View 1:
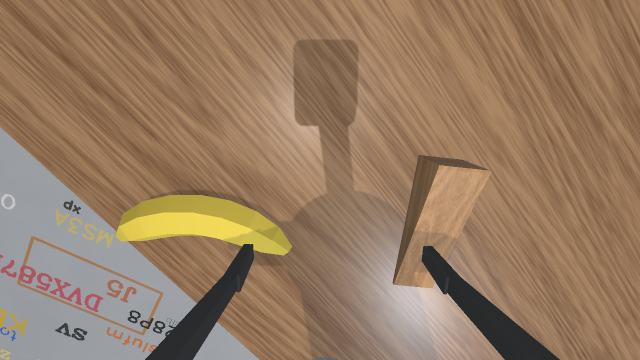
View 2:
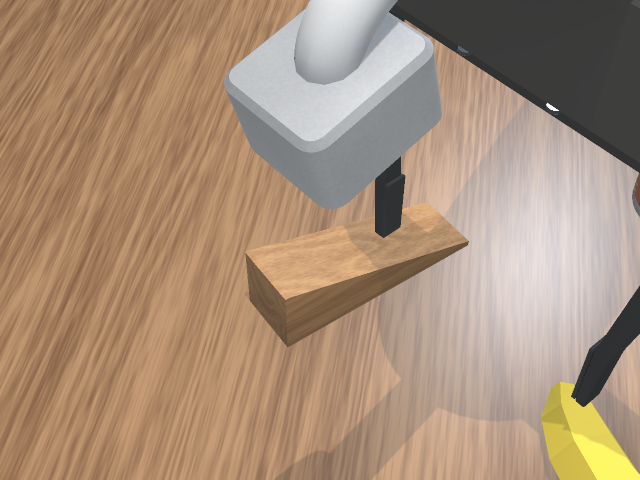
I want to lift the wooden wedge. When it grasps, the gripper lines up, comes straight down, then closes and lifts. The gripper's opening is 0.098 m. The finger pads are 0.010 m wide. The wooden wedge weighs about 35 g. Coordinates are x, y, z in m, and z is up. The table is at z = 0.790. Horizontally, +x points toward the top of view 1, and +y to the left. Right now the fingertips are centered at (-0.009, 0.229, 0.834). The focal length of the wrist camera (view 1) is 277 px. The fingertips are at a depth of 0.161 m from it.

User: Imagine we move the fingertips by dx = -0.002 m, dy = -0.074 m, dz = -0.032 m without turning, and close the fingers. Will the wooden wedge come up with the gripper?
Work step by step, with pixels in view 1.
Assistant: Open fingertips: (371, 230) and (511, 232)
Their height above the table: 0.012 m
Way in: clear.
The fingers overlap it by 0.009 m from their tips.
Width at the pads: 0.030 m
Once gripped, the pads press on it head-on.
Weight: about 35 g
Center of mass: (435, 212), 0.014 m horizontally from the middle of where it's gripped
The pads can hold that.
Answer: Yes.
